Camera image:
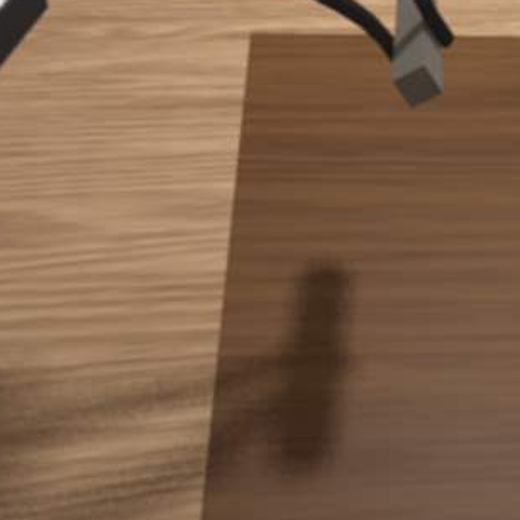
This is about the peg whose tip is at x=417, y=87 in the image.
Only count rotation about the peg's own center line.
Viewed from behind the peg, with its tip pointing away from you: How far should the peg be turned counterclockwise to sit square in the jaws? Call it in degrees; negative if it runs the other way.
-0.2

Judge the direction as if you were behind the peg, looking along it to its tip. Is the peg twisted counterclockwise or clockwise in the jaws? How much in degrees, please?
Counterclockwise, 0.2°

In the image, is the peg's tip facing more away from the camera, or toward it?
Toward
